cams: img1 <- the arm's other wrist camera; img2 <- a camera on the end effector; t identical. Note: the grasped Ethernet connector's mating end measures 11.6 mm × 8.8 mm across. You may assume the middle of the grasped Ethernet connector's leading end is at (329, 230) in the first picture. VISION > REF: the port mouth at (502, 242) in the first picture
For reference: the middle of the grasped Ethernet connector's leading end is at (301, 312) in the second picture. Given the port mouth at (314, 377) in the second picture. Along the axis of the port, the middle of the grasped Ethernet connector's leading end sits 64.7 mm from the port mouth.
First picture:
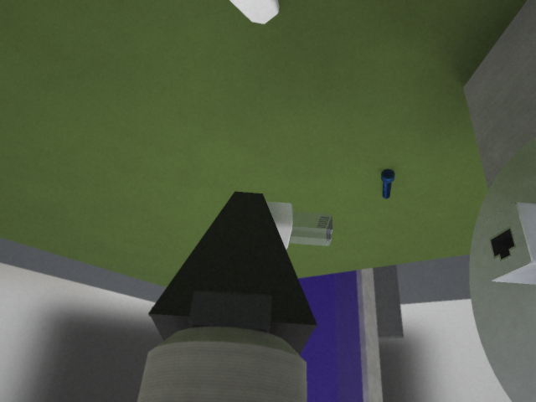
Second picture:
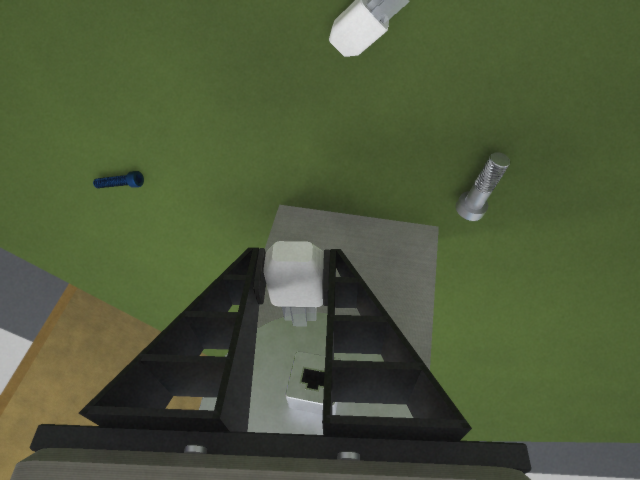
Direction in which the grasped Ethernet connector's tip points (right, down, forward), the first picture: [1.00, 0.08, 0.03]
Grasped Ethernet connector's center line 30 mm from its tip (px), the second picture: (295, 269)

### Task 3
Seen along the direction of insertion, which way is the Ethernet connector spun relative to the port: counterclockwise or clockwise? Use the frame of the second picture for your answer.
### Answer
It's spun counterclockwise.

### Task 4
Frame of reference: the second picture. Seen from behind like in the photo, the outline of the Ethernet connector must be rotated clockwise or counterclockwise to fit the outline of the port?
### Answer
clockwise

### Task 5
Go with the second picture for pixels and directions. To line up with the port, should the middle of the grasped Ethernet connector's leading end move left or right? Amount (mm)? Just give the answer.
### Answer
Right, 2.4 mm

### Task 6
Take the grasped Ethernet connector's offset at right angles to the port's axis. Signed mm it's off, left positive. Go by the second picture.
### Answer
2.4 mm
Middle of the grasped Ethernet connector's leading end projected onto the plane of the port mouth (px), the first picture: (496, 242)
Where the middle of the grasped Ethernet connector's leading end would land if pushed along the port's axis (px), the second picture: (309, 374)
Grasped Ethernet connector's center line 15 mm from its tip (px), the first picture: (289, 227)
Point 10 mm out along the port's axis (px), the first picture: (476, 240)

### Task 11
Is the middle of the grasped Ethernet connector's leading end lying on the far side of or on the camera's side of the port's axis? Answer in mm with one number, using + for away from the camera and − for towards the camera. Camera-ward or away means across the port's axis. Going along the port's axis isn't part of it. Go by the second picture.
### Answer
+1.9
